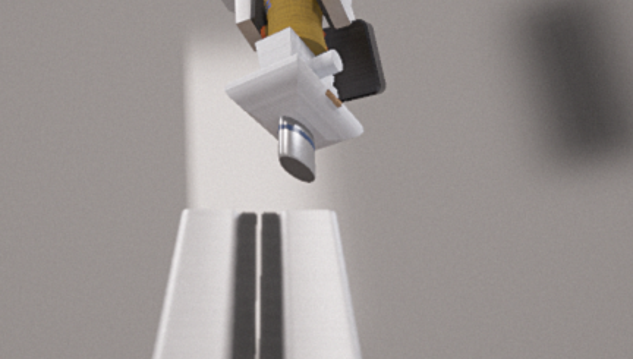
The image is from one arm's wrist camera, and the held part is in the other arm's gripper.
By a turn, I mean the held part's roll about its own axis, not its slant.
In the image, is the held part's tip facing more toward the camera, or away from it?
Toward

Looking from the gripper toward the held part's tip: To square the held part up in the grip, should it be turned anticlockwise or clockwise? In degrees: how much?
Anticlockwise, 10 deg
